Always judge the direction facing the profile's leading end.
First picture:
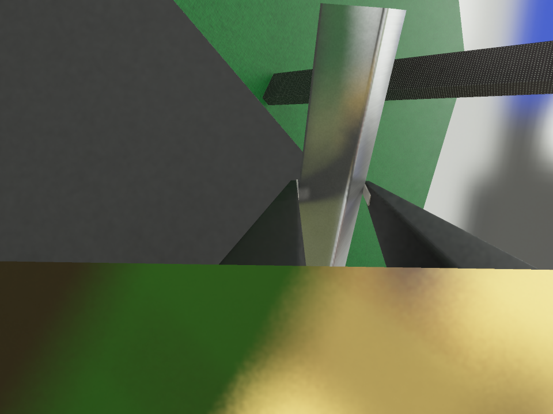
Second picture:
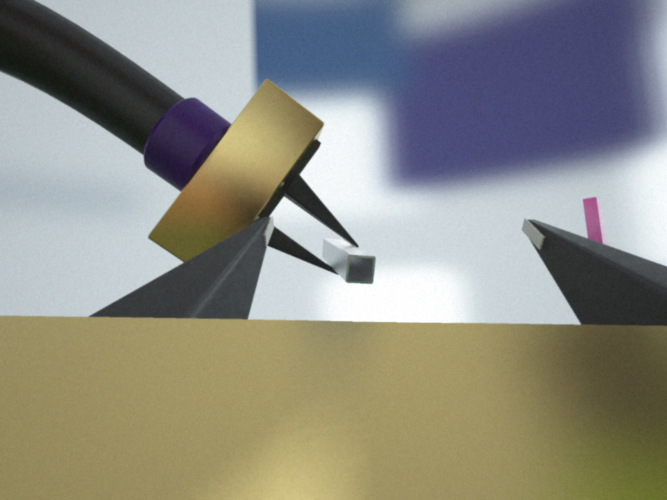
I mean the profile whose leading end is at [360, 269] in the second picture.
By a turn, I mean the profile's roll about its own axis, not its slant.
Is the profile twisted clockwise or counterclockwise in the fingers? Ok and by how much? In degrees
Counterclockwise, 31.6°
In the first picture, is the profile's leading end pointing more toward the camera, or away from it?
Away
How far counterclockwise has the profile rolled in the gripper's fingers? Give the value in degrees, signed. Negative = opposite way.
+31.6
